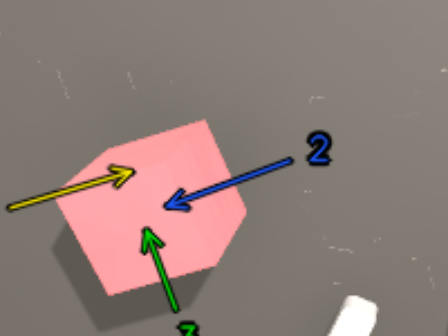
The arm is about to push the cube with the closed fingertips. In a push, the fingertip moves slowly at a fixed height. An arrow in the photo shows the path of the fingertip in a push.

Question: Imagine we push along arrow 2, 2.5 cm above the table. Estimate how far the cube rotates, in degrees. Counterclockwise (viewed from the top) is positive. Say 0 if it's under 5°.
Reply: 0
